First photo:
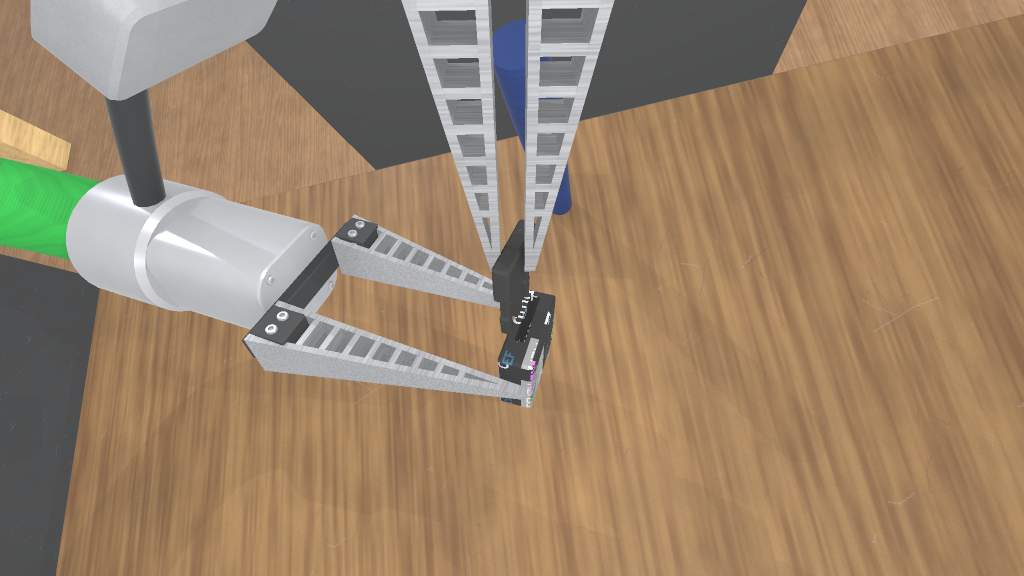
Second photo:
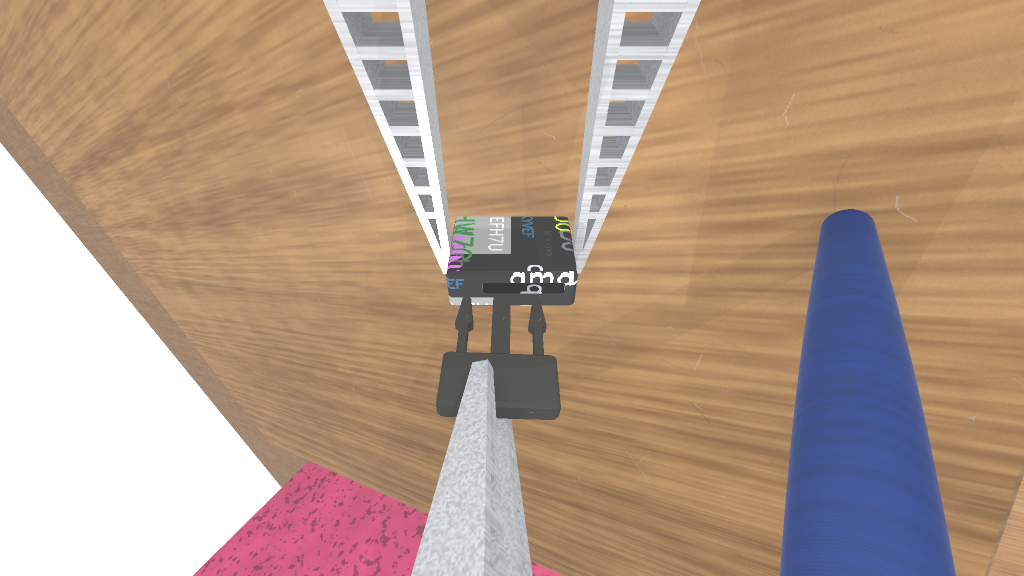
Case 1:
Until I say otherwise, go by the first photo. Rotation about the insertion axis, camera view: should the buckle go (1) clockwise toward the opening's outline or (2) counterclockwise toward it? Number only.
2
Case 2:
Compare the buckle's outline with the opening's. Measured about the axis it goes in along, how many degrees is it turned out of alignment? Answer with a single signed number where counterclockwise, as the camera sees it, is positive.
-3 degrees
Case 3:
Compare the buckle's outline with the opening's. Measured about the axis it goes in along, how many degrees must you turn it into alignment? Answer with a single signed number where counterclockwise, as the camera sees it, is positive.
+3 degrees
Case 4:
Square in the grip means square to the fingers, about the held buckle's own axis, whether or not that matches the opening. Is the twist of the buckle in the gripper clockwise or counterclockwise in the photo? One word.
clockwise
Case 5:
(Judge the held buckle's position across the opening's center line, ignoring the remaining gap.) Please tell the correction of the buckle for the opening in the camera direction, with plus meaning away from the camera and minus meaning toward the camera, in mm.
+6 mm
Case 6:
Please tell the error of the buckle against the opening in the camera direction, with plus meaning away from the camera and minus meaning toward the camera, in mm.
-6 mm
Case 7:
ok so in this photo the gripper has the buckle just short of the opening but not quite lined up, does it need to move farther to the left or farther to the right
farther to the right
